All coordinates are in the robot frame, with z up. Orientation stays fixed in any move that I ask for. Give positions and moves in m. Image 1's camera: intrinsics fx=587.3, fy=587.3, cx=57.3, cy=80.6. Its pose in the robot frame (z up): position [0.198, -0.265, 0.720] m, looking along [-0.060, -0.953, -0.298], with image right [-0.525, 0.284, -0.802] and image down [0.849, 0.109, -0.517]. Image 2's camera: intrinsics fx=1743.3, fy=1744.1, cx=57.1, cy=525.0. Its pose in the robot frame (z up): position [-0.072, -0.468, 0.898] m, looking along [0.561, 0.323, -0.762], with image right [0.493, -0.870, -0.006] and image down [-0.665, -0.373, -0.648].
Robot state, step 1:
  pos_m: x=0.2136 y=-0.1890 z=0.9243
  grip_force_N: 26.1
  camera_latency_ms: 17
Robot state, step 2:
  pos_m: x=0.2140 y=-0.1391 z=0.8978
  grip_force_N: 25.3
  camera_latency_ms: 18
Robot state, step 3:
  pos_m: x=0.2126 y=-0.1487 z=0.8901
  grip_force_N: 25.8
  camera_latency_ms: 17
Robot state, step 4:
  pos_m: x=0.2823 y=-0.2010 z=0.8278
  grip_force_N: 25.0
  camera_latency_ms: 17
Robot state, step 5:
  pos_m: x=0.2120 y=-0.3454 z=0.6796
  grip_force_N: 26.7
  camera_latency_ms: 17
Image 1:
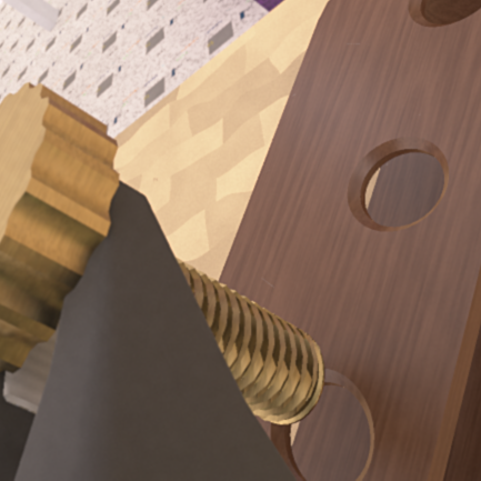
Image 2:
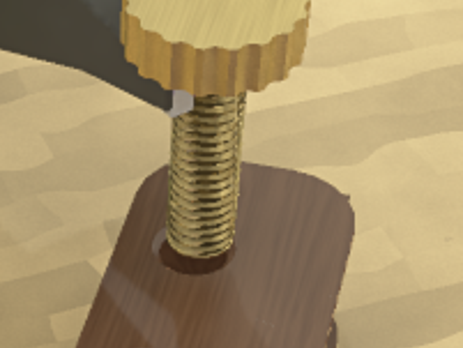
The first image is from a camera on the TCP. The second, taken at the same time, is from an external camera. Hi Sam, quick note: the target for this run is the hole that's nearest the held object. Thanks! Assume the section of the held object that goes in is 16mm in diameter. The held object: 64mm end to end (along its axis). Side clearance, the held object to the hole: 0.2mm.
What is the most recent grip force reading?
26.7 N
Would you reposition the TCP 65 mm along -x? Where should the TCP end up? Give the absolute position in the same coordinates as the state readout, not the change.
x=0.1470 y=-0.3454 z=0.6796
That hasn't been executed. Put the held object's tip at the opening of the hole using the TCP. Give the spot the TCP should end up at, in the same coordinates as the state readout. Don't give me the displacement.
x=0.2168 y=-0.3419 z=0.6717
